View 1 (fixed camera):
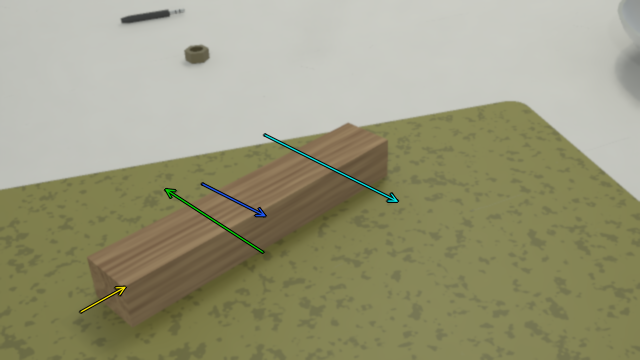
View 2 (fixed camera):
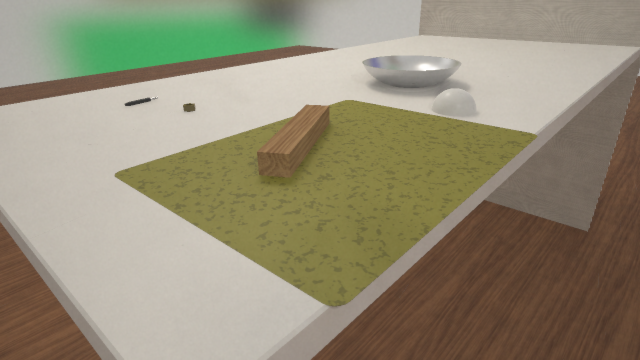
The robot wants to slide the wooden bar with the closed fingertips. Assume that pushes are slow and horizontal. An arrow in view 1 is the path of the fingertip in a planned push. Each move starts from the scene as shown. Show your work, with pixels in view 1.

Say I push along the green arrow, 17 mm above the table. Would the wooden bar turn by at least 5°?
Center of mass: (254, 211)
Path: (262, 252) to (166, 189)
Looking along the push, its line passes 24 mm left of the center of mass.
Pushing on the left turns it clockwise.
Answer: Yes.

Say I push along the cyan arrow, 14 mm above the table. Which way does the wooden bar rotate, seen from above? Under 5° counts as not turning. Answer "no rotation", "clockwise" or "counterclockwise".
Center of mass: (254, 211)
Path: (264, 135) to (396, 201)
Looking along the push, its line passes 53 mm left of the center of mass.
Pushing on the left turns it clockwise.
Answer: clockwise
